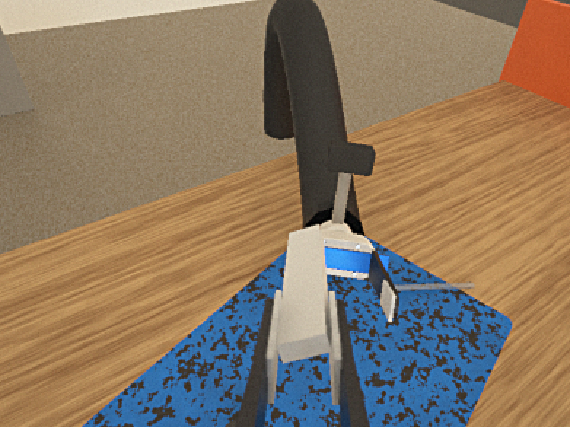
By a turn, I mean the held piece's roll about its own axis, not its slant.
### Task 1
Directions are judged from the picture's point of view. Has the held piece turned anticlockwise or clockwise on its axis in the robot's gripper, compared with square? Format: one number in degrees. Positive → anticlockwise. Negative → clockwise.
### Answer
18

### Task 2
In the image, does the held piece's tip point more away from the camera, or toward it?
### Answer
Away

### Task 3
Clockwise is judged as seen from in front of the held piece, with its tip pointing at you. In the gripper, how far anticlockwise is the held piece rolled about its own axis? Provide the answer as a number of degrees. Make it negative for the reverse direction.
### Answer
-18

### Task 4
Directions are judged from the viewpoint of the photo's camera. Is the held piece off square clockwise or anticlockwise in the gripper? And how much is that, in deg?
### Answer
18° anticlockwise
